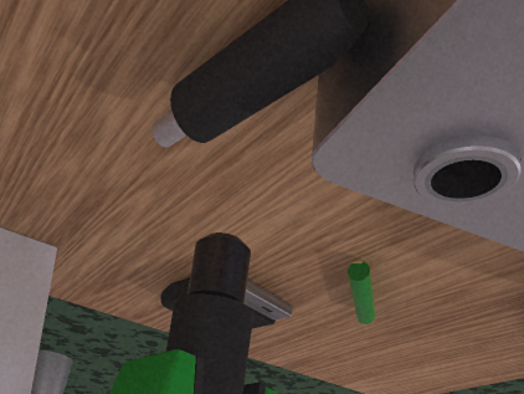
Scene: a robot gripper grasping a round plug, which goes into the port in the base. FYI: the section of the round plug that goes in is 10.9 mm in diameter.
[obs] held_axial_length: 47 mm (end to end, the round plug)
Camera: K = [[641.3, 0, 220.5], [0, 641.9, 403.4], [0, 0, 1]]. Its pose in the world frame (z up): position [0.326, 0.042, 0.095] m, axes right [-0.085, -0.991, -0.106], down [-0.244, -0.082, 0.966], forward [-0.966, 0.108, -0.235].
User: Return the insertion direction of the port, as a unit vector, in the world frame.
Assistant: [0.00, 0.00, -1.00]

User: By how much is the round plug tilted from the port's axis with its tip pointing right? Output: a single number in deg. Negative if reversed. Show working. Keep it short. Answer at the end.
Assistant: Tip at (224, 242)
20 mm back along its center line: (209, 340)
If it were straight, that would be at (213, 339)
The difference has a component of 4.4 px left
At about 5.26 px/mm, that's 4.4 / 5.26 = 0.8 mm
Its tail end leans asin(0.8 / 20) = 2° that way, so its tip points right
Final answer: 2

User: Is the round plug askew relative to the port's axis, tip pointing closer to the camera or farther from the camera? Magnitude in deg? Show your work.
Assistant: Tip at (224, 242)
20 mm back along its center line: (209, 340)
If it were straight, that would be at (213, 339)
The difference has a component of 1.0 px farther from the camera
At about 2.01 px/mm, that's 1.0 / 2.01 = 0.5 mm
Its tail end leans asin(0.5 / 20) = 1° that way, so its tip points closer to the camera
Final answer: closer, 1 degree

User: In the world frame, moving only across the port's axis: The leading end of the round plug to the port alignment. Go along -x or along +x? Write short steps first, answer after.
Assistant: Move right ≈ 42.2 mm, along [0.05, -1.00, 0.00]
Move farther from the camera ≈ -10.8 mm, along [-1.00, -0.05, 0.00]
x: 42.2 × 0.05 + -10.8 × -1.0 = 12.9 mm
Final answer: +x

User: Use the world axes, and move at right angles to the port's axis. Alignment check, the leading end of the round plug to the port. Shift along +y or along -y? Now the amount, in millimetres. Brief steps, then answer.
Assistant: Move right ≈ 42.2 mm, along [0.05, -1.00, 0.00]
Move farther from the camera ≈ -10.8 mm, along [-1.00, -0.05, 0.00]
y: 42.2 × -1.0 + -10.8 × -0.05 = -41.7 mm
Final answer: -y, 41.7 mm

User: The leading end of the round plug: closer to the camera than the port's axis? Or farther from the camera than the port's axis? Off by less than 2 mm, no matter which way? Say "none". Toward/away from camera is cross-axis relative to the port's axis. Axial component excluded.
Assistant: farther

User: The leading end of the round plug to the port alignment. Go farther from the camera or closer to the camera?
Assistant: closer

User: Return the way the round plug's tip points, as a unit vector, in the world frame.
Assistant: [0.03, -0.04, -1.00]
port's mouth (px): (465, 180)
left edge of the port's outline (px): (431, 179)
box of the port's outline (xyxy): [430, 159, 501, 198]
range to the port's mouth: 12.3 cm
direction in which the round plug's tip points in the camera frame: [0.14, -0.97, 0.20]
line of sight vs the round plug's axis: 64 degrees
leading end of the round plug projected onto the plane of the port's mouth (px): (228, 208)
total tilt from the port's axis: 3 degrees
